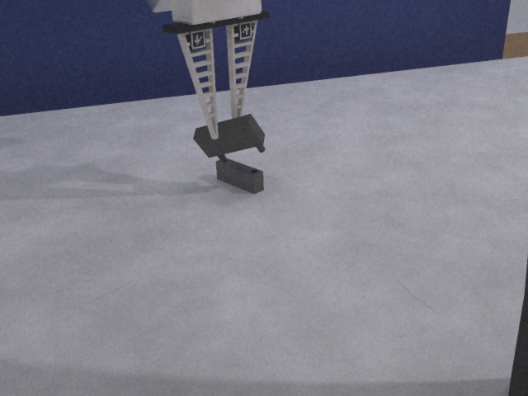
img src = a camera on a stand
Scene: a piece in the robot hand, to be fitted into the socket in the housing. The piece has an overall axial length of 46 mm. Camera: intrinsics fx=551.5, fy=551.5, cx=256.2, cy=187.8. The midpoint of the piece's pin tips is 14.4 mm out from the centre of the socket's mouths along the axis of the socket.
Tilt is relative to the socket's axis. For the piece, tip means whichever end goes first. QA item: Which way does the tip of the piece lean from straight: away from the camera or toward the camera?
The tip leans 24° away from the camera.
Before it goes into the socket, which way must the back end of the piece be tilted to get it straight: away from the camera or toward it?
The back end must be tilted 24° away from the camera.
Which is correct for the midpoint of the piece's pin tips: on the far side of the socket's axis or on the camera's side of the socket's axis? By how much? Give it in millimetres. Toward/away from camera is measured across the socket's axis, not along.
Can't tell exactly from this view: probably between 10 mm to the camera's side and 2 mm to the far side. A closer look or another angle would help.
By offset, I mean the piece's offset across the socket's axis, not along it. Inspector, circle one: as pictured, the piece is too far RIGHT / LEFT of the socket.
Right
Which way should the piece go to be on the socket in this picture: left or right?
left
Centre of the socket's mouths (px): (238, 165)
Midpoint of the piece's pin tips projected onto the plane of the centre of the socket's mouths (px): (243, 167)
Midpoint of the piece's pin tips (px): (242, 154)
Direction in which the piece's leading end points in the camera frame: [0.44, 0.57, 0.69]
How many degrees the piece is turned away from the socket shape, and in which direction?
31° counterclockwise
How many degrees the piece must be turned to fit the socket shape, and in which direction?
31° clockwise
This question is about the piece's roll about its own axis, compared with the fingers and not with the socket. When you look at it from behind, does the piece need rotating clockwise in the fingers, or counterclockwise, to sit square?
clockwise
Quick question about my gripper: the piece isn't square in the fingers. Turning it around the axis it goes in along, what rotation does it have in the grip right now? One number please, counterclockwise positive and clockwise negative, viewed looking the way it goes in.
31°
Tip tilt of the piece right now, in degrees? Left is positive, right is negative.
-25°
